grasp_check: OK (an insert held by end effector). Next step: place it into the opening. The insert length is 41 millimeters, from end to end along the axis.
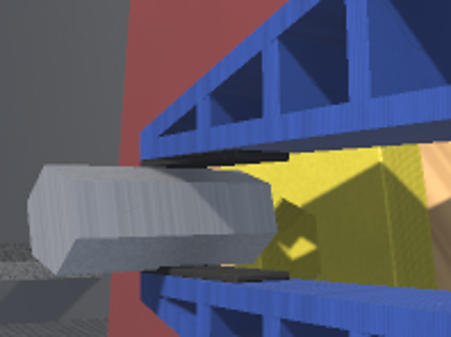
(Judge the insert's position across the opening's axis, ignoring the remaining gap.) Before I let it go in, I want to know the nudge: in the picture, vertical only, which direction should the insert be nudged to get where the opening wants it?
Down

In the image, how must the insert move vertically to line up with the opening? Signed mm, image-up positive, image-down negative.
-6.6 mm

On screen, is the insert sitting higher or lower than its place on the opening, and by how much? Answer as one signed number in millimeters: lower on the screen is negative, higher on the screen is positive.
+6.6 mm

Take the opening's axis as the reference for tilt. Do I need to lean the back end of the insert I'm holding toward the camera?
No.

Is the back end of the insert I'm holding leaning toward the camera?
Yes.
